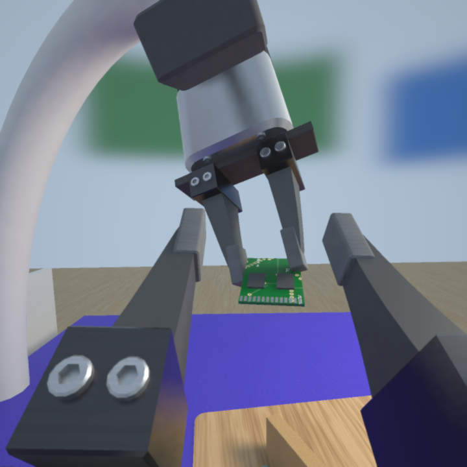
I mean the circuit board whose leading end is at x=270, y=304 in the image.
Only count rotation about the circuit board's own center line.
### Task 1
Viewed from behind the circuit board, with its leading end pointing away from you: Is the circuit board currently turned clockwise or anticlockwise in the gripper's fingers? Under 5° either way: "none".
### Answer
Anticlockwise

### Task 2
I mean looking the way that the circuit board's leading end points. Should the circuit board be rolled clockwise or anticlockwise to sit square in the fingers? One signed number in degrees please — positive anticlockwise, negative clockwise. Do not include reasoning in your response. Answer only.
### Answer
-19.6

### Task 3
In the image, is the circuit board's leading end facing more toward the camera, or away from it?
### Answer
Toward

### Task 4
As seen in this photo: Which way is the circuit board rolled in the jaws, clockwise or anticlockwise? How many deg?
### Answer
19.6° clockwise

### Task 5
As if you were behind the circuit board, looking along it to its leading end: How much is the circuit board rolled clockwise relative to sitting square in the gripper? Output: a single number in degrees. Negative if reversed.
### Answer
-19.6
